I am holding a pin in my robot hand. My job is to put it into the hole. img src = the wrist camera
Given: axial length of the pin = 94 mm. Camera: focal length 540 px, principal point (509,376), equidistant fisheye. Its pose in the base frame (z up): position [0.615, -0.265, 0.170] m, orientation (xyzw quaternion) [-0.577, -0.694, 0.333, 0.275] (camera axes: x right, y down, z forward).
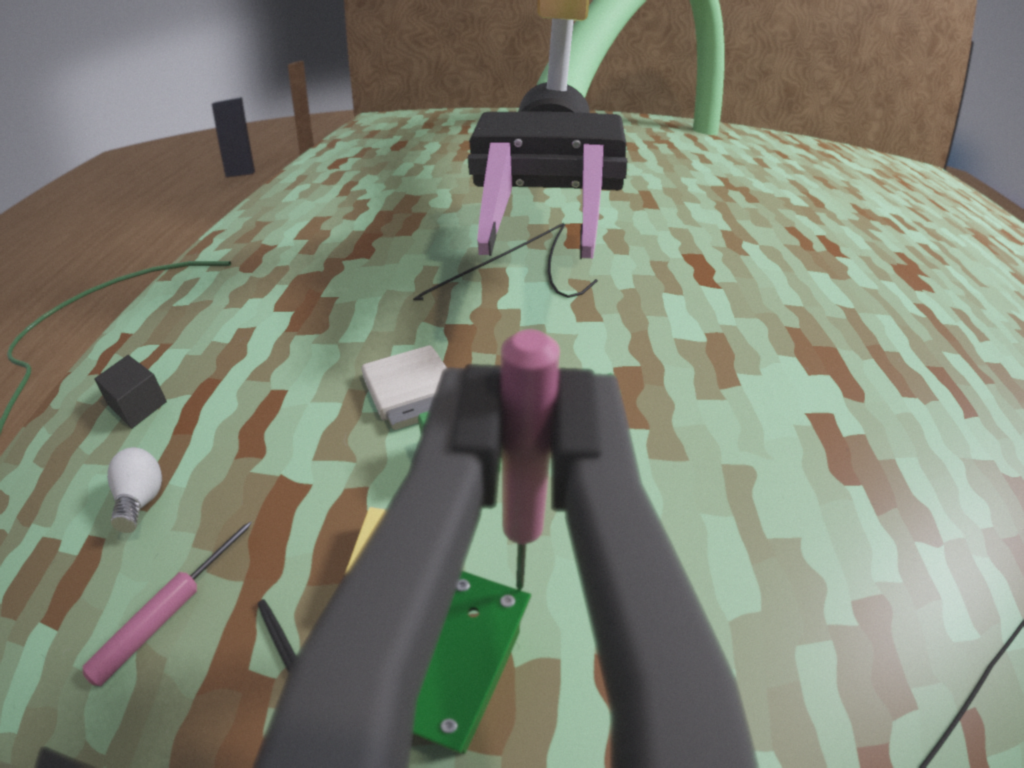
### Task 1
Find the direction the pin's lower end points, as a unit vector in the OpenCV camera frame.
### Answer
[-0.01, 0.75, 0.66]
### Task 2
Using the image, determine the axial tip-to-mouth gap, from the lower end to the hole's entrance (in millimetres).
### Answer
0.2
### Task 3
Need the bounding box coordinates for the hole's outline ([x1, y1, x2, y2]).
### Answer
[467, 606, 479, 617]
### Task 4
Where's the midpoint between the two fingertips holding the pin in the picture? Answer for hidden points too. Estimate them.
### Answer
(528,398)
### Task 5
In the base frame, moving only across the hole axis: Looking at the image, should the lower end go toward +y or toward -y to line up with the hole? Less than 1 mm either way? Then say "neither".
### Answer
-y
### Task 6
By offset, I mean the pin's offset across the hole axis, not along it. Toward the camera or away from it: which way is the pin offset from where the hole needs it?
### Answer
Away
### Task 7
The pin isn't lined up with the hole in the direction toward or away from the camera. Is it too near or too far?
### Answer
Too far
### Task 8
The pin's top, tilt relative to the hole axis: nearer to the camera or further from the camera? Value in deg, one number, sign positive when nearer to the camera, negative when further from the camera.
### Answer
3
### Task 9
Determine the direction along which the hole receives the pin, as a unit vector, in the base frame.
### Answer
[0.00, 0.00, -1.00]
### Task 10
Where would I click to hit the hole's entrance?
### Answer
(473,611)
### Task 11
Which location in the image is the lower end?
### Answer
(519,590)
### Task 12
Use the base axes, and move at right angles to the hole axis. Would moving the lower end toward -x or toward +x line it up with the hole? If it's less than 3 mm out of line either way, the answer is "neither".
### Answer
+x
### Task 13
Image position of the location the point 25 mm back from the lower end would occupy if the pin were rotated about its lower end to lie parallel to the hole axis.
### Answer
(520,546)
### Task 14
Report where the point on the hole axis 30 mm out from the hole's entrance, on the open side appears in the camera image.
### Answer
(466,559)
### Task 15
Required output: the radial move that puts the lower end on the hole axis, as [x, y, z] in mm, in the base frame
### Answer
[9.6, -12.0, 0.0]
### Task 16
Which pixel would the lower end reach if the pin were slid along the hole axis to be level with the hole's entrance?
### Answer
(519,591)
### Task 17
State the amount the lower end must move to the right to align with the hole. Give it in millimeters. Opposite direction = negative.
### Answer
-13.9
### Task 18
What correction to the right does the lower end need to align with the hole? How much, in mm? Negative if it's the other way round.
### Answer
-13.9
